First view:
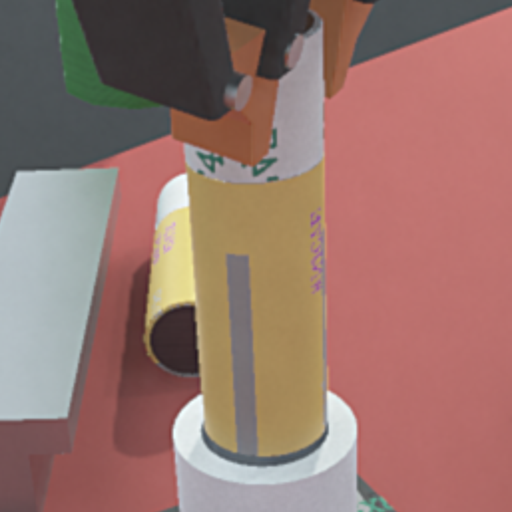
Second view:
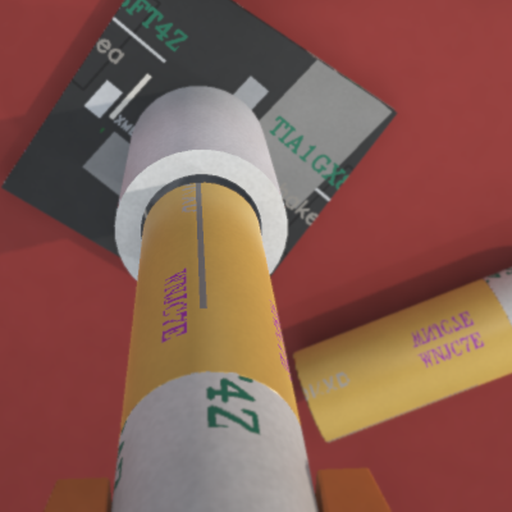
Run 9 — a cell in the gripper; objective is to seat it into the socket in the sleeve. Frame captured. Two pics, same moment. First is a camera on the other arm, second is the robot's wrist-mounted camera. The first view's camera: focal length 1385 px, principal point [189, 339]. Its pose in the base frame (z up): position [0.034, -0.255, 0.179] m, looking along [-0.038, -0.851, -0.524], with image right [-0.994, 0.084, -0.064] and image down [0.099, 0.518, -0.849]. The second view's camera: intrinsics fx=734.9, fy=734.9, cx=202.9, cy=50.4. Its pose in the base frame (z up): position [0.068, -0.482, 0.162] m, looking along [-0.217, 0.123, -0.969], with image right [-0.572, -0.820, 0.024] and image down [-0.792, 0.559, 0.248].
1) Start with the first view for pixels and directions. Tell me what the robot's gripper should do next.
It's lined up and straight, so guide it straight in.
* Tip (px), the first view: [265, 421]
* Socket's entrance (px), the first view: [264, 428]
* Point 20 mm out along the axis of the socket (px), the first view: [260, 328]
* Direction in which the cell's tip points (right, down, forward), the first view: [0.06, 0.85, 0.52]
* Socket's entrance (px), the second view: [201, 230]
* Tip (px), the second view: [201, 235]
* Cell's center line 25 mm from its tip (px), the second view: [205, 320]
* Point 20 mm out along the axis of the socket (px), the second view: [204, 293]
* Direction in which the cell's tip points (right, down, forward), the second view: [-0.02, -0.25, 0.97]
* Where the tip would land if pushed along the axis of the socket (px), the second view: [201, 231]
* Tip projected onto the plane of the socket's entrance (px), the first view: [266, 428]
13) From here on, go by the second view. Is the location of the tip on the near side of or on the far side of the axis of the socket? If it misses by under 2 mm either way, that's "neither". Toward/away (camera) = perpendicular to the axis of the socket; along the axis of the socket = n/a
neither
